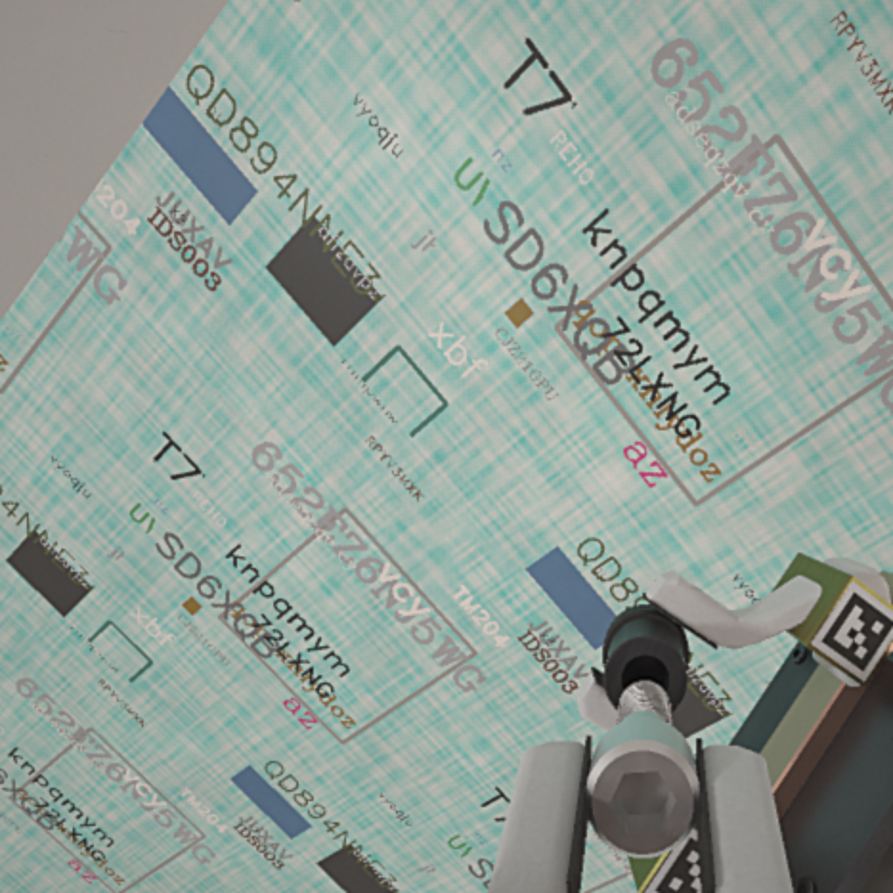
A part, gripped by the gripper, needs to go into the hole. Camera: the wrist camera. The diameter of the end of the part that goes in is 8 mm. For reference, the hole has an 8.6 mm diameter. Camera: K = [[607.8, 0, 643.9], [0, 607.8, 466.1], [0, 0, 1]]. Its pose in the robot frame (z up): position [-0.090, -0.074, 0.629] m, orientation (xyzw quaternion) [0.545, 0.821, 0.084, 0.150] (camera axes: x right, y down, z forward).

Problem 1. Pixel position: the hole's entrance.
[645, 679]

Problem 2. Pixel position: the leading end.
[644, 706]

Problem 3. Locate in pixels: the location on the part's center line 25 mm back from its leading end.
[643, 782]

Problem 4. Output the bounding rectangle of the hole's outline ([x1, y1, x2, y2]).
[621, 655, 669, 704]

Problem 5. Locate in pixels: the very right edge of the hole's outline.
[669, 680]

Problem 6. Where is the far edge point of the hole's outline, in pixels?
[644, 704]

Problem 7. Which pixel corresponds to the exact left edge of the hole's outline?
[621, 679]

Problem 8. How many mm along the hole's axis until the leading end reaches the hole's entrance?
14 mm

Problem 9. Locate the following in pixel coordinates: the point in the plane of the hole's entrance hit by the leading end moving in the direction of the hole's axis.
[645, 679]

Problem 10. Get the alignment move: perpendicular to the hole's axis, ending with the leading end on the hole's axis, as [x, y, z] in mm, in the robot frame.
[0.0, 0.0, 0.0]

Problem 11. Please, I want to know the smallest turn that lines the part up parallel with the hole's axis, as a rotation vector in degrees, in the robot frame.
[0, 0, 0]

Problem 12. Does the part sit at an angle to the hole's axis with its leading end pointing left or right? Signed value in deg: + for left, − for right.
0

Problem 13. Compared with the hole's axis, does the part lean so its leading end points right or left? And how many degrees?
0°

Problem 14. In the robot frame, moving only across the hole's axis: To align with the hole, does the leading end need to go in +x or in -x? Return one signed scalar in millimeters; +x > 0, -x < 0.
0
